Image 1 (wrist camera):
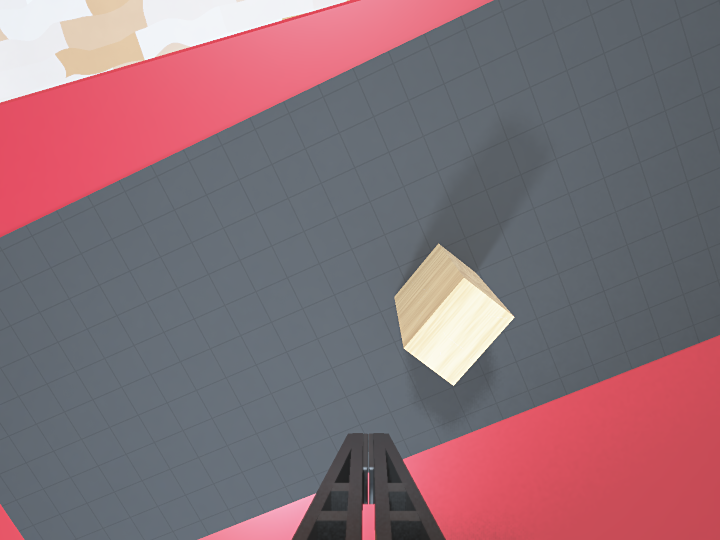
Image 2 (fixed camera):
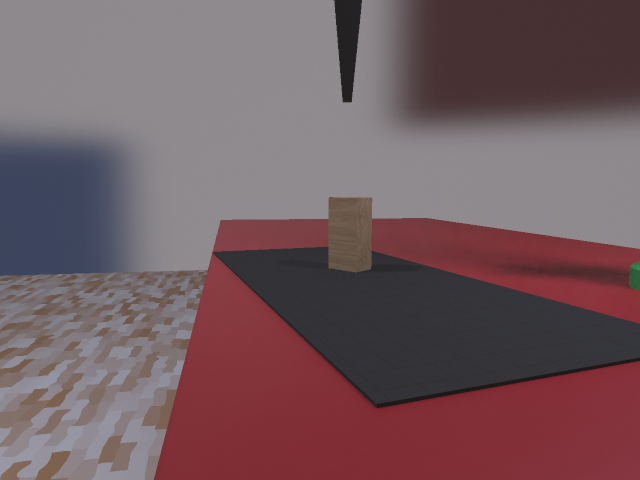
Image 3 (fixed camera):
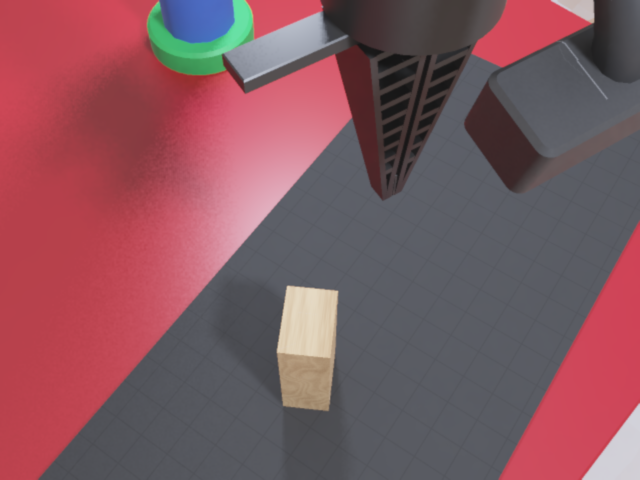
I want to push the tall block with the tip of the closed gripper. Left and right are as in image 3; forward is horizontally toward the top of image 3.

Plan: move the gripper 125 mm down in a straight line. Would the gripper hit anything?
No.
